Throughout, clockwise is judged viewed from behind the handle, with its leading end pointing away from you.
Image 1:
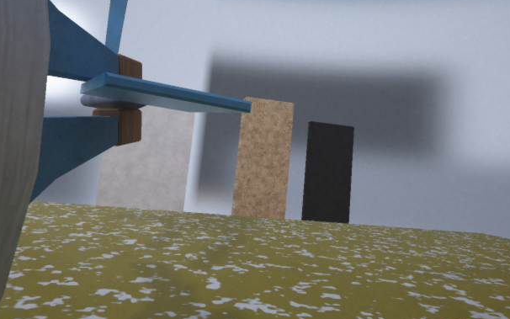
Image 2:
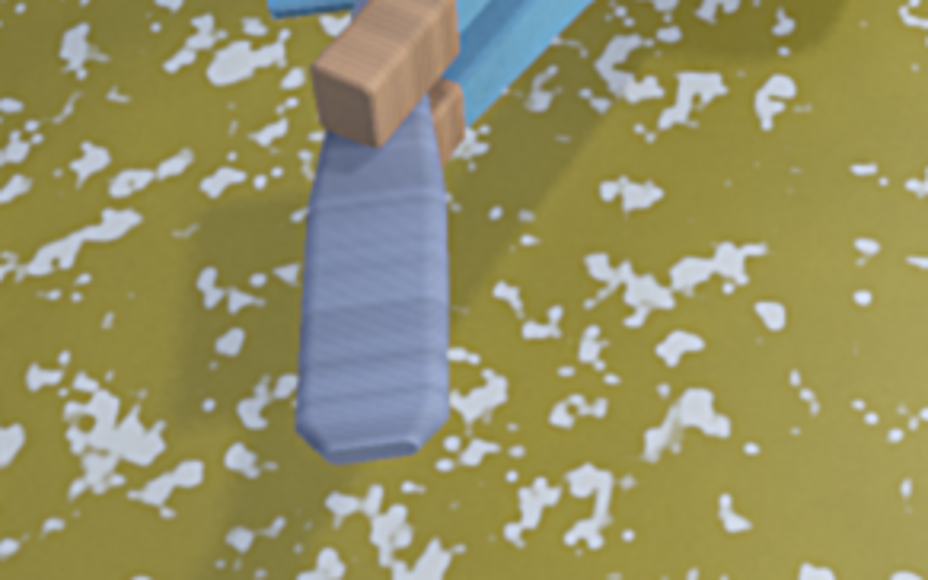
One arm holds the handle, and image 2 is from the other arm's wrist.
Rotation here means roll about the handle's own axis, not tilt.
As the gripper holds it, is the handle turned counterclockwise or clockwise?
clockwise

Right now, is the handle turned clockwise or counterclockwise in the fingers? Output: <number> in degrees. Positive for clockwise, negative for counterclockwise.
9

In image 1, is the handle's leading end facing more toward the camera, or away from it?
away

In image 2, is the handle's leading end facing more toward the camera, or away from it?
toward
